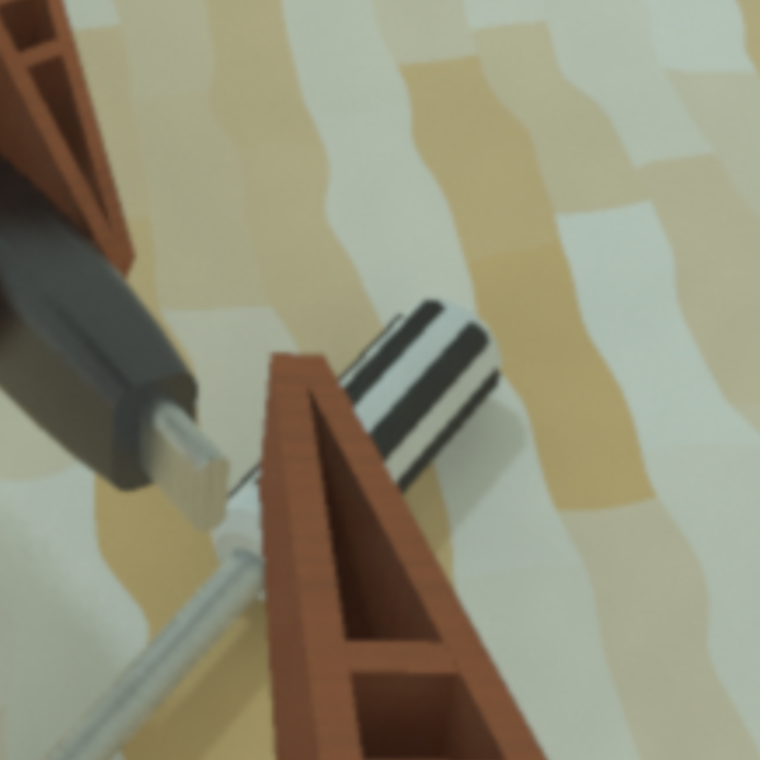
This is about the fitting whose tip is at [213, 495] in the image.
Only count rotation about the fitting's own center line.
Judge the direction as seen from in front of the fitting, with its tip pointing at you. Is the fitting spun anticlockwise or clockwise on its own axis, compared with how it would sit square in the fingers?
Clockwise
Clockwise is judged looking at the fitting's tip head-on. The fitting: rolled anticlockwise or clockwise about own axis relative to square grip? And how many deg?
Clockwise, 7°
